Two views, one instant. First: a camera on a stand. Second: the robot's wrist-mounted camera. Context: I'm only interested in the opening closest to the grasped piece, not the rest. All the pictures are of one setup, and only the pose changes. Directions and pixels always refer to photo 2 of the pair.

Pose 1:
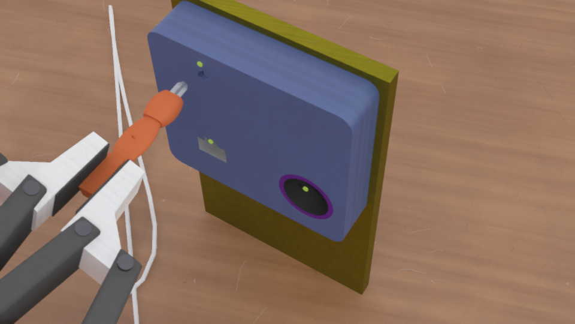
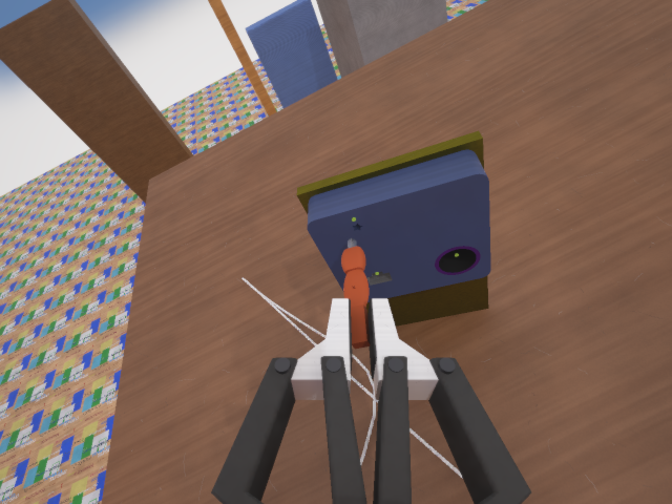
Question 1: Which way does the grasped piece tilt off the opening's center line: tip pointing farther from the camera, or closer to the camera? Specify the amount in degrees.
Closer, 3°

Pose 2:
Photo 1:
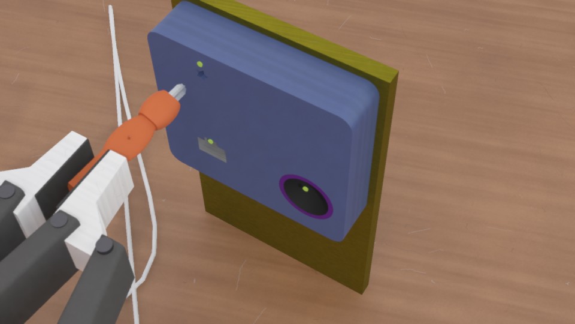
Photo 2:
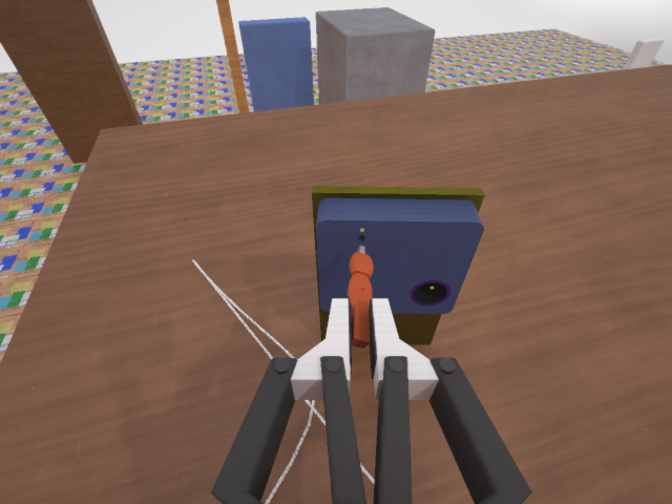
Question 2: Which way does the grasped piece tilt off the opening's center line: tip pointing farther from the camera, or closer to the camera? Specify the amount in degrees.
0°
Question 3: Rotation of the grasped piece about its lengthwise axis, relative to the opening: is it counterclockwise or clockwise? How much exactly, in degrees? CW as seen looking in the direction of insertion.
Clockwise, 22°

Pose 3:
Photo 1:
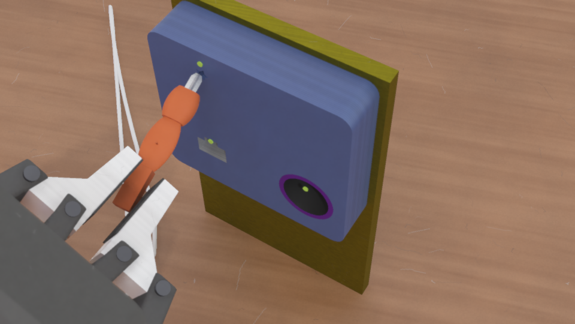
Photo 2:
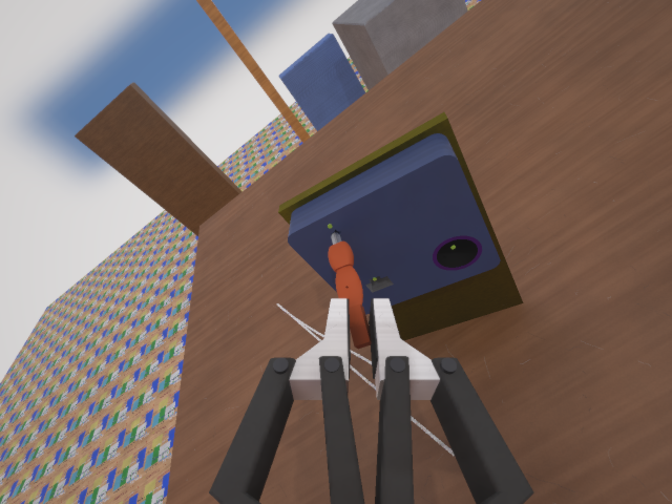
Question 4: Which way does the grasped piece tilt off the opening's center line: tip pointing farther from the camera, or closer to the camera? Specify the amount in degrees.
Closer, 14°

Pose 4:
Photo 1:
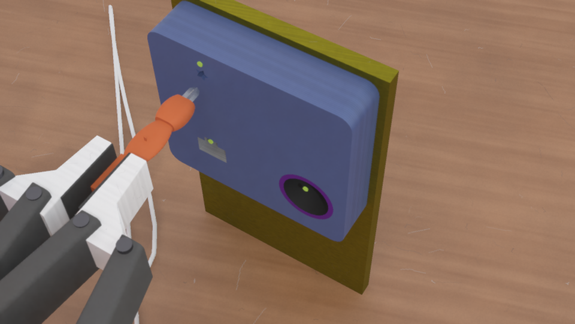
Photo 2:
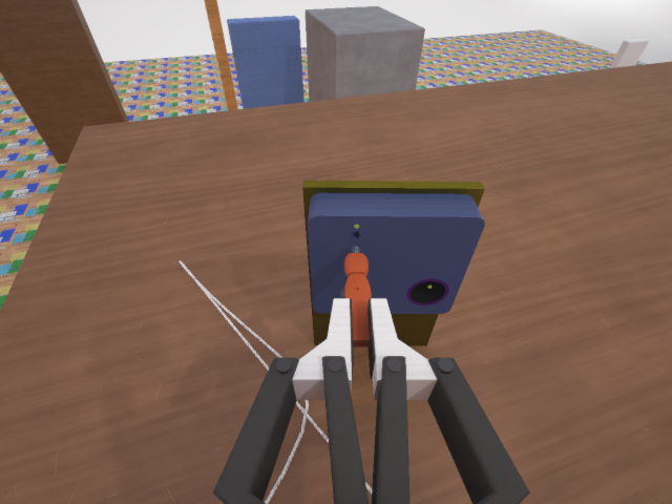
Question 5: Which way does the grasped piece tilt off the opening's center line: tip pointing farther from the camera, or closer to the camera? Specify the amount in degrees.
0°
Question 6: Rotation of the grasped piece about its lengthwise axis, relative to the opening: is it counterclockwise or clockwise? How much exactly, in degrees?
Counterclockwise, 1°

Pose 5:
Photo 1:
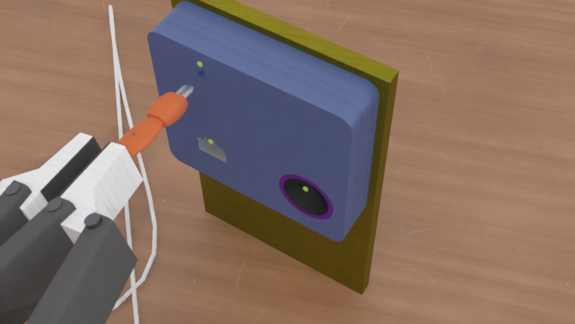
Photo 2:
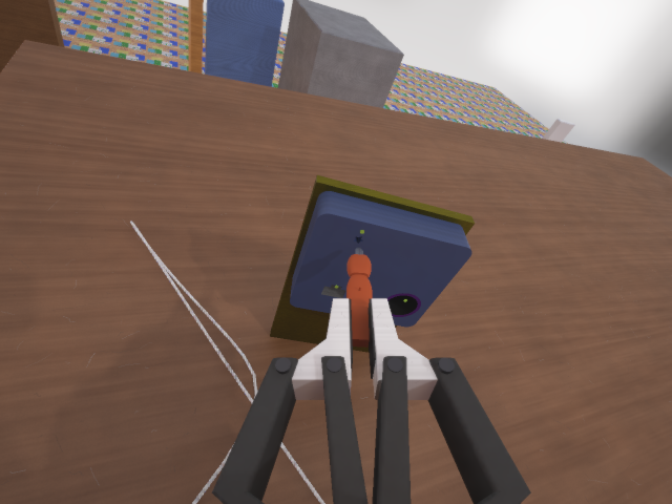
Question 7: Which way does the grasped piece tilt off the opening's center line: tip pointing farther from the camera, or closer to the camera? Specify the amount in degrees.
Farther, 2°
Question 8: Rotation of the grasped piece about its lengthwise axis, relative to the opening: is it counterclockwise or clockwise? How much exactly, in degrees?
Counterclockwise, 14°
